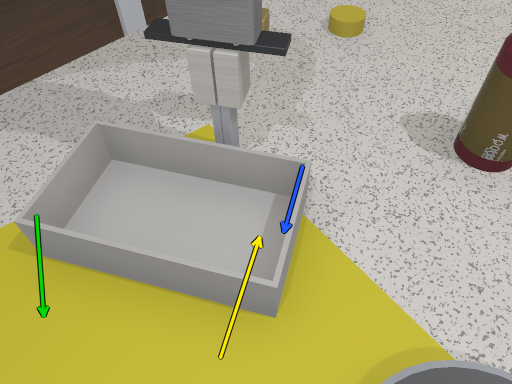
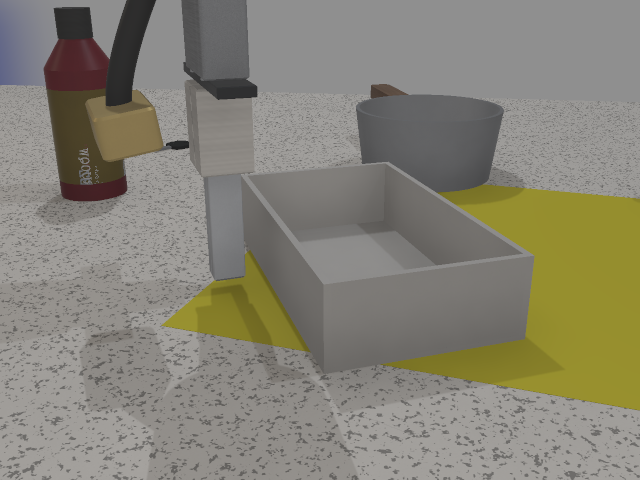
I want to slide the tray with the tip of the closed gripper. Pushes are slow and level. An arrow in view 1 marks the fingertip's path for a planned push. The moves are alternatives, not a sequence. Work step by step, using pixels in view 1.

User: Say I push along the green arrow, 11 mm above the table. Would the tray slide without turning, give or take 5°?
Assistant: Center of mass: (177, 214)
Path: (36, 216) to (43, 315)
Looking along the push, its line passes 110 mm right of the center of mass.
Pushing on the right turns it counterclockwise.
Answer: No

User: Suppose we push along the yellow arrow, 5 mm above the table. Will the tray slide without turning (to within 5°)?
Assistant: Center of mass: (177, 214)
Path: (220, 357) to (259, 237)
Looking along the push, its line passes 69 mm right of the center of mass.
Pushing on the right turns it counterclockwise.
Answer: No
